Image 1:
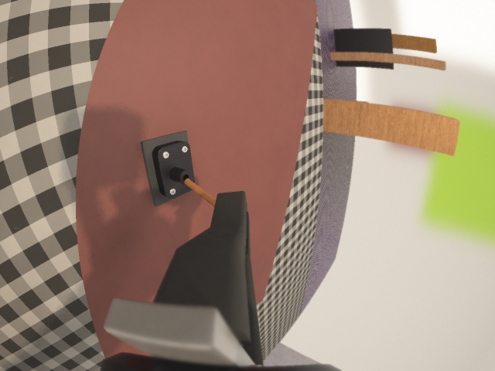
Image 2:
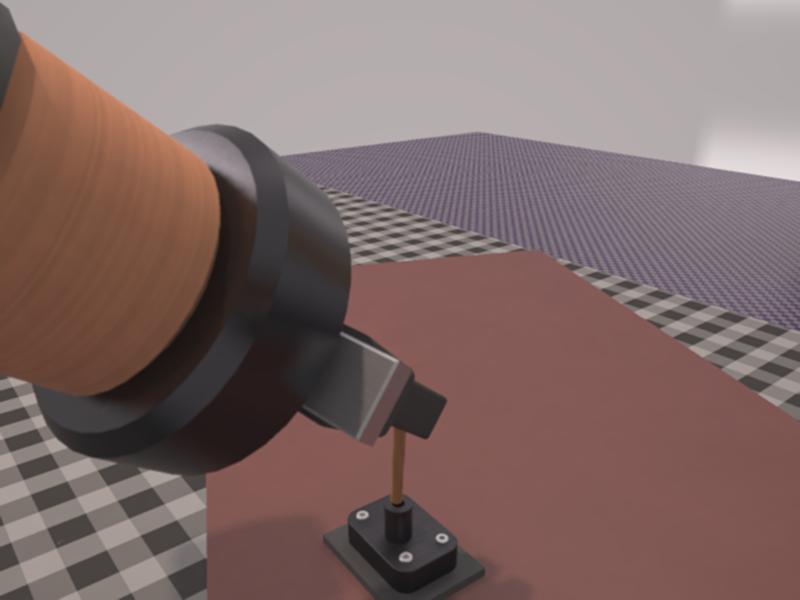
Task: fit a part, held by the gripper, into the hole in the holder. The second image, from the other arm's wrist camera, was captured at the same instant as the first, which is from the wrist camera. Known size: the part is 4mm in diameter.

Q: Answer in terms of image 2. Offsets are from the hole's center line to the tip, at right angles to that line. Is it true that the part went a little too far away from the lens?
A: No

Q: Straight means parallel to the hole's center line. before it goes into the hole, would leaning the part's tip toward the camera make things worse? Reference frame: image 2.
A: no

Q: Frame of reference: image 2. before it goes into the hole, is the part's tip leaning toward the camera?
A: no

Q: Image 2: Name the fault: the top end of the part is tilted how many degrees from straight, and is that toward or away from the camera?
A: 11.5 degrees toward the camera

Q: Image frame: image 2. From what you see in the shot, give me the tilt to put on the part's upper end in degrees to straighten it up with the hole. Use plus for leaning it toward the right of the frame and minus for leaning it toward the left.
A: -2.4°

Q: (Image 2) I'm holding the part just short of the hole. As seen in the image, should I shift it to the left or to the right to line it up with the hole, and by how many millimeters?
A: To the right, 1 mm

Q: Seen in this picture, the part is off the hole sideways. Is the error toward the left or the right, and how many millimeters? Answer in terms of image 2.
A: Toward the left, 1 mm

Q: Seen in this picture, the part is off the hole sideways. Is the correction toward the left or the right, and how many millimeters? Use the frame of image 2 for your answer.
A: Toward the right, 1 mm
